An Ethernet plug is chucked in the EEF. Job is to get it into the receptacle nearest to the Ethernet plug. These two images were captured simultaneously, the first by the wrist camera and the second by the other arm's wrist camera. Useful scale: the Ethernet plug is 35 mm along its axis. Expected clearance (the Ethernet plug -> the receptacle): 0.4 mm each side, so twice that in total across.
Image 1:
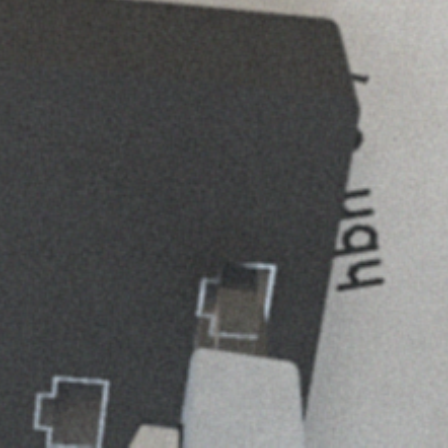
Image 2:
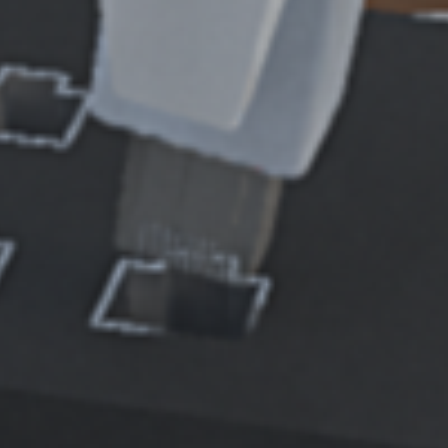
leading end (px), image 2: x=191, y=246
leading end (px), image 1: x=235, y=328

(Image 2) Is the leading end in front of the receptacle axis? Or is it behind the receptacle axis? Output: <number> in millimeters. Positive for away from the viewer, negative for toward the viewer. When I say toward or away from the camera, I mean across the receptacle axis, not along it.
0.9

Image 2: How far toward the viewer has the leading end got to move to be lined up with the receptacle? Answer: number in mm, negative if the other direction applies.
0.9
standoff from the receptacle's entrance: 5.4 mm
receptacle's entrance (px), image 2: x=181, y=302
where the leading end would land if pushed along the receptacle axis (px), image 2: x=196, y=293
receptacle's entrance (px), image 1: x=241, y=300

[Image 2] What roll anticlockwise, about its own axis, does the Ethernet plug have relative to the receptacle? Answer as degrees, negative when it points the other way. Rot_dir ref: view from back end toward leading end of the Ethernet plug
-2

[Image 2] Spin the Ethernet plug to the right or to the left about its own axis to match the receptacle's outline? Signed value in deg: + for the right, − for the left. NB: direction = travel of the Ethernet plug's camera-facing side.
2
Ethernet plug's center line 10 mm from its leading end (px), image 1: x=235, y=387
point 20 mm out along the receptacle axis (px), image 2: x=164, y=117
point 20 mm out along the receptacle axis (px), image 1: x=248, y=445
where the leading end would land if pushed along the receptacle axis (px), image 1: x=234, y=294
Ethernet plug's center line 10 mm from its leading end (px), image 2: x=208, y=154
